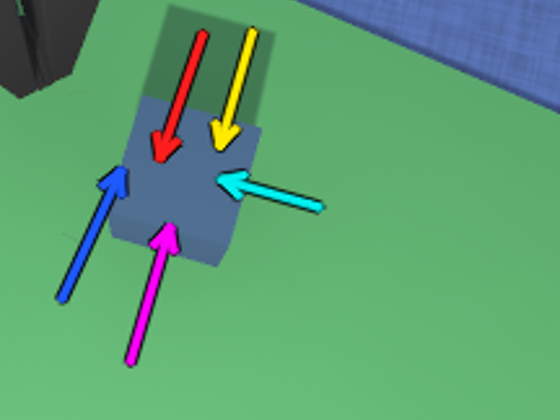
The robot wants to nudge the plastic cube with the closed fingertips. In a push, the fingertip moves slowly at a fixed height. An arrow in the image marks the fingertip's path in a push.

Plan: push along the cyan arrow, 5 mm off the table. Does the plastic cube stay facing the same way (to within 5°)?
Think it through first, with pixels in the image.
The push goes from (319, 207) to (221, 179).
In the image, it goes mostly left.
The center of mass is at (182, 186). Projected to the push's height, it's at (180, 195).
The push's line passes above the center of mass.
Pushing left, above the center of mass, turns it counterclockwise.
Answer: No.
